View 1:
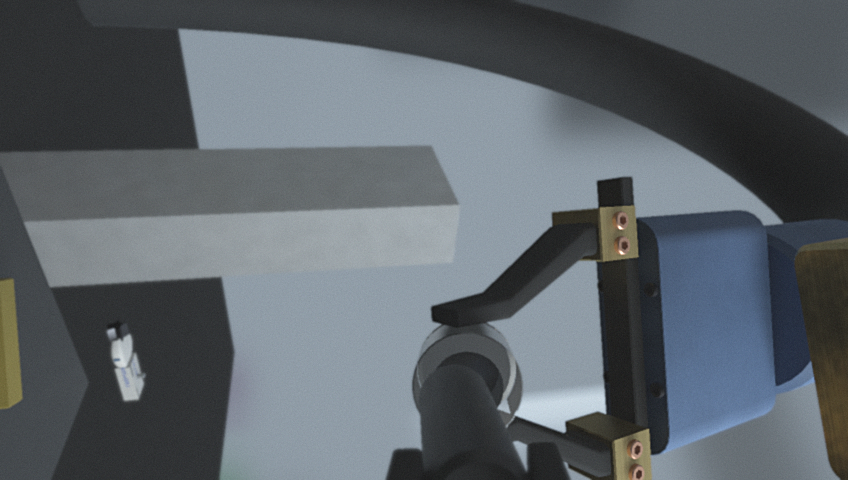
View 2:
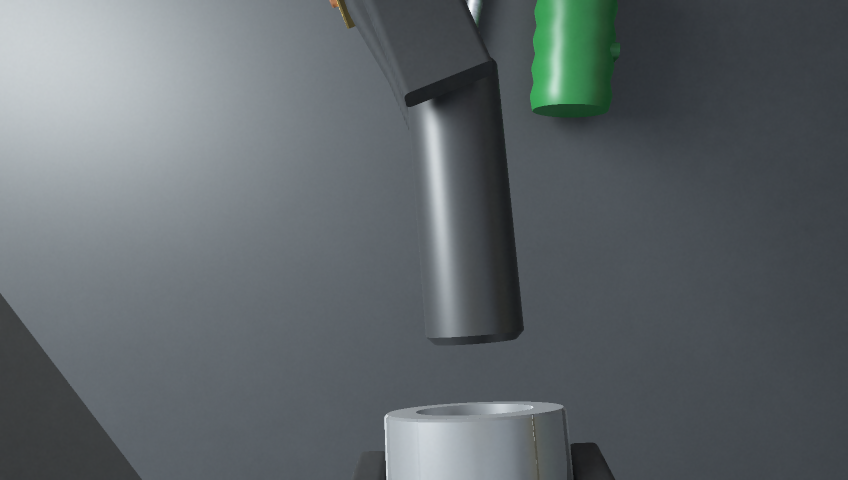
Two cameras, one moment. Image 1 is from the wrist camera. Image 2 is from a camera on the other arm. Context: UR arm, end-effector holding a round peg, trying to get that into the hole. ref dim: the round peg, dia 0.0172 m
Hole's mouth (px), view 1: (467, 387)
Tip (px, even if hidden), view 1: (453, 397)
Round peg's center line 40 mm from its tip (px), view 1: (472, 474)
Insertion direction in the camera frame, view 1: [0.06, -0.03, 1.00]
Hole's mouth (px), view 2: (474, 409)
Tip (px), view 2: (475, 341)
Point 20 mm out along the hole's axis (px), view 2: (466, 288)
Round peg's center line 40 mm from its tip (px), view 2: (455, 122)
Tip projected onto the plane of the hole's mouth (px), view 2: (479, 407)
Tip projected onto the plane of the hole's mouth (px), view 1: (454, 384)

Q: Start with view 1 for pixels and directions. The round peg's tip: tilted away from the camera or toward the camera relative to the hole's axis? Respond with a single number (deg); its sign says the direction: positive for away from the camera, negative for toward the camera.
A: -1

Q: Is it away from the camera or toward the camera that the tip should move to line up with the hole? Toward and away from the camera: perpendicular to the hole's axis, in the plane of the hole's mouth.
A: Away

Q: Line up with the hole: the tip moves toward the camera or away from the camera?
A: Away

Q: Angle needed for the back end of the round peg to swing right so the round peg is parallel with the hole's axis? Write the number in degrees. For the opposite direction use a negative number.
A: -5

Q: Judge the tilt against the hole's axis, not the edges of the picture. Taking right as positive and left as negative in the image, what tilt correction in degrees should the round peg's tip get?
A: 5°

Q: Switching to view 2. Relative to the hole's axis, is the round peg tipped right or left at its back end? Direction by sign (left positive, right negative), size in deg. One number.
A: 1
